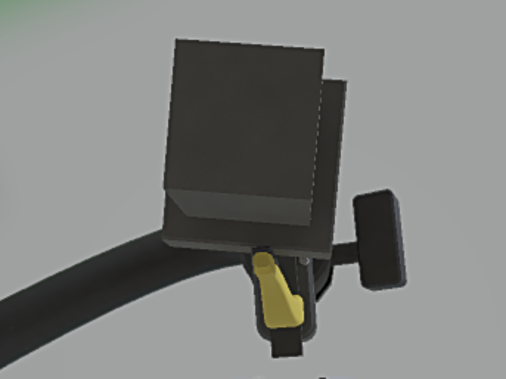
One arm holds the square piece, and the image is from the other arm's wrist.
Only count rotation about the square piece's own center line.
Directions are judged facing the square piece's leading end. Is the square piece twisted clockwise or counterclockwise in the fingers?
Clockwise
